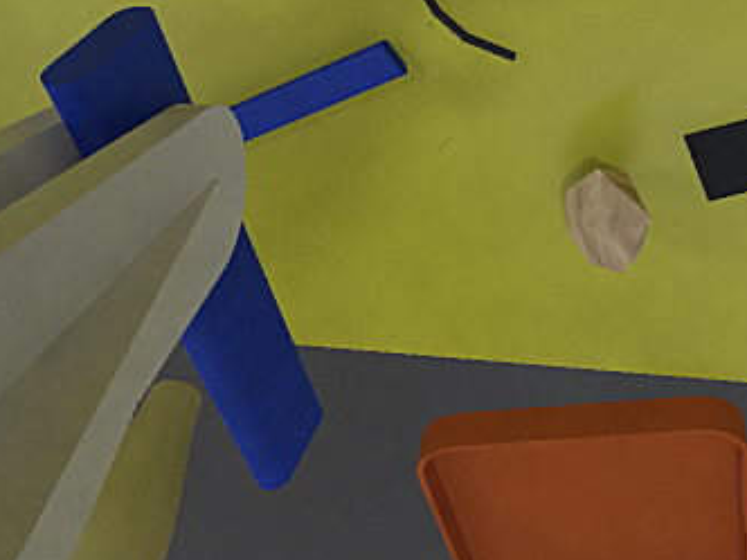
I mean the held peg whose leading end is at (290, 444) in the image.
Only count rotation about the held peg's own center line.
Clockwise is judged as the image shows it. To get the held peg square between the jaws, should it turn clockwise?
no

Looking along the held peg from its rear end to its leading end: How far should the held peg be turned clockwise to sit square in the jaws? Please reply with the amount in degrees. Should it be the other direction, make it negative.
-14.3

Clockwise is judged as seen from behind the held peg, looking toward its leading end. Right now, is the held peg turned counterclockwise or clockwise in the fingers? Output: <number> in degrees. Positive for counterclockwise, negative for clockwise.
-14.3
